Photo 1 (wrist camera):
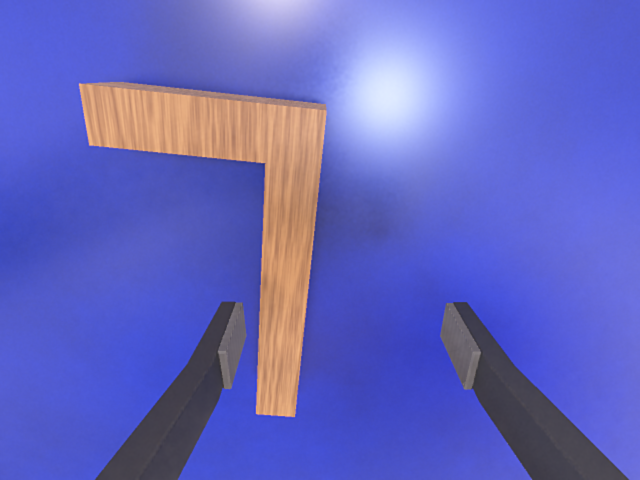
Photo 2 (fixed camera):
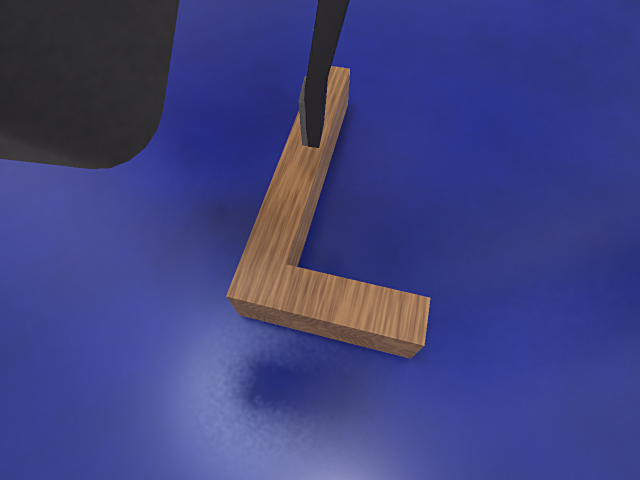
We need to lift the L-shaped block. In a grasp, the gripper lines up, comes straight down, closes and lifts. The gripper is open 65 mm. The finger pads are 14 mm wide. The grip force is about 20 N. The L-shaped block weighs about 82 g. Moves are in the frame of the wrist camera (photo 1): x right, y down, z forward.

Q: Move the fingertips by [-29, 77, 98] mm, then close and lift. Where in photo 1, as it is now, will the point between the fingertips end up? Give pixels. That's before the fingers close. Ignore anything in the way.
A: [285, 409]

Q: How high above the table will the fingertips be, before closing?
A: 13 mm

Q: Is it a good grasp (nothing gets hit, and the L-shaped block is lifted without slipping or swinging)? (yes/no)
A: no
